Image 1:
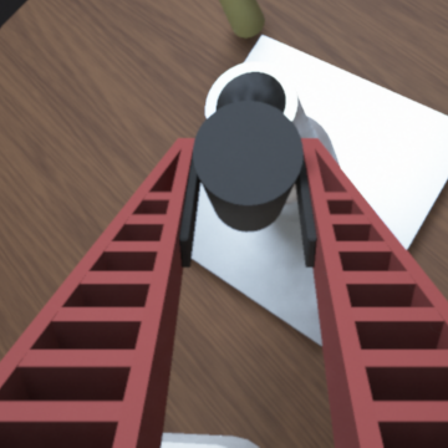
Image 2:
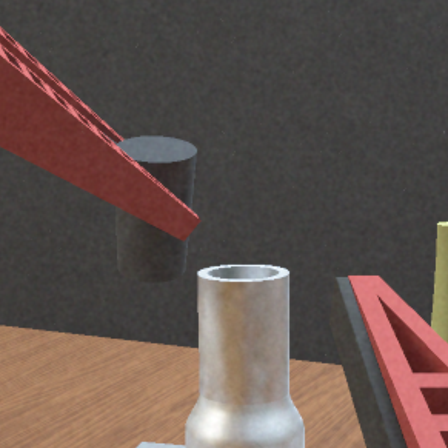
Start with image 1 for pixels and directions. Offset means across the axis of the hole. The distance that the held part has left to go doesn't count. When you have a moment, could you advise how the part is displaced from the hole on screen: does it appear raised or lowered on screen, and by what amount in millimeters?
Lowered, 33.0 mm
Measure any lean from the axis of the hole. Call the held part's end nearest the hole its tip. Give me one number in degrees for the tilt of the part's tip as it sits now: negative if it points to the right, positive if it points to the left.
+15°
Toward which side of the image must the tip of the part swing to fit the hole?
Right
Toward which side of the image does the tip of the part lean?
Left
